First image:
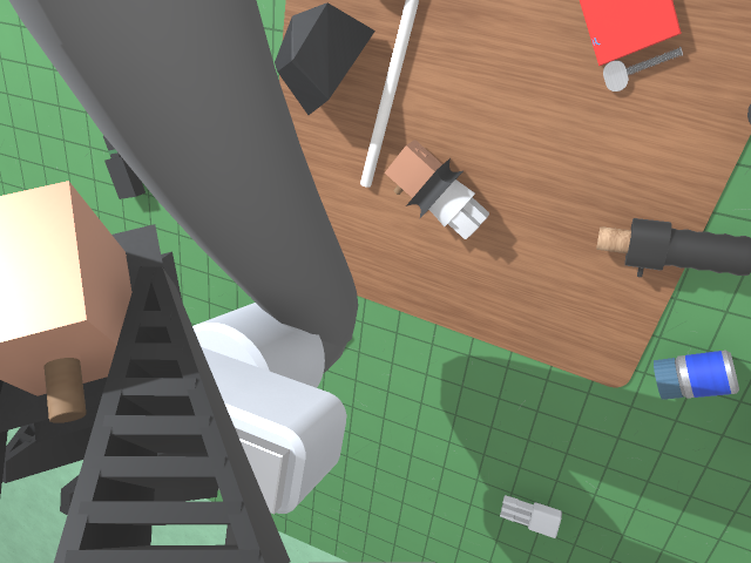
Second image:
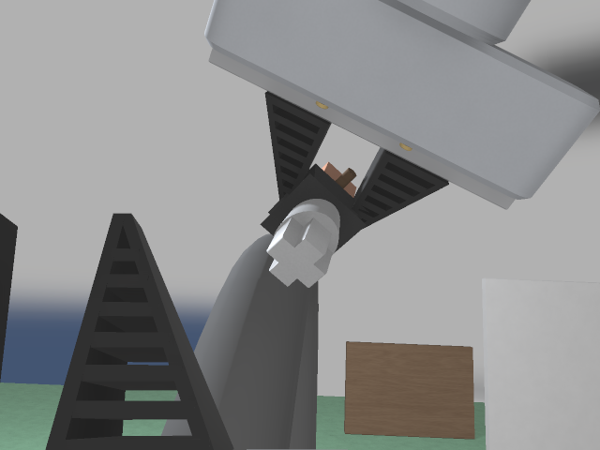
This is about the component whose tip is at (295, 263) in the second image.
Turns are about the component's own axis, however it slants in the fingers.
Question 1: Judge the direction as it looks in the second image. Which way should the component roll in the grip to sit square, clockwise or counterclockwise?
counterclockwise
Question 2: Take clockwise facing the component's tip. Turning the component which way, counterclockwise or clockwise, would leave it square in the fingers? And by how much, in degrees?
counterclockwise, 17°
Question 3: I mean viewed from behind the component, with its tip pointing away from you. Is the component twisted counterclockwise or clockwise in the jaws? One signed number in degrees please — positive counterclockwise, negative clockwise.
17
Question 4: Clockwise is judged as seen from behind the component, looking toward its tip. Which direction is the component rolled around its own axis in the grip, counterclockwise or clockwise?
counterclockwise
